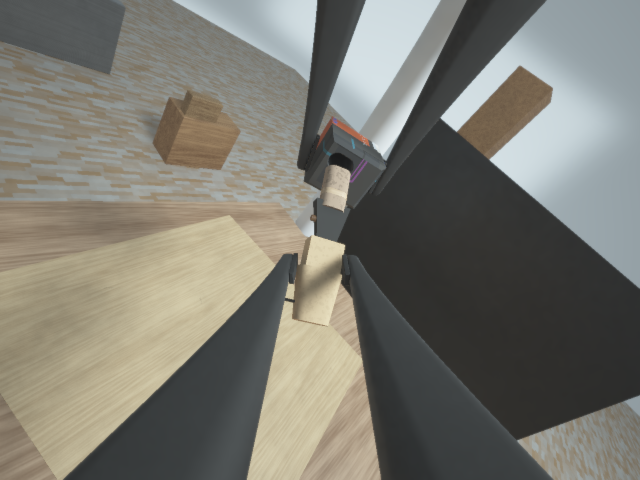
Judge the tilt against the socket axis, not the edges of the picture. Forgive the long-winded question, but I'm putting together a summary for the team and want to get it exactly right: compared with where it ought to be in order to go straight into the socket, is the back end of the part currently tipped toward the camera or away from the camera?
Away
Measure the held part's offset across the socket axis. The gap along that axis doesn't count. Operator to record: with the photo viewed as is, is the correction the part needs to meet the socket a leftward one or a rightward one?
Rightward
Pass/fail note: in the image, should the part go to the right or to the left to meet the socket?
To the right
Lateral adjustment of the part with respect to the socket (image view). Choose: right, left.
Right
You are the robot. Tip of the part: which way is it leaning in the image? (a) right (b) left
a
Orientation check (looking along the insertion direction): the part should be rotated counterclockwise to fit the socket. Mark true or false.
False
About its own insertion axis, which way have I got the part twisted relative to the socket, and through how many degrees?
Counterclockwise, through 6 degrees.
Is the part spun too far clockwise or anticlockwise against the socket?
anticlockwise
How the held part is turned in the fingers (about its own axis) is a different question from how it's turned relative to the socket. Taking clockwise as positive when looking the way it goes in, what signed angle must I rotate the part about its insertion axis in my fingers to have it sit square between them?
-21°
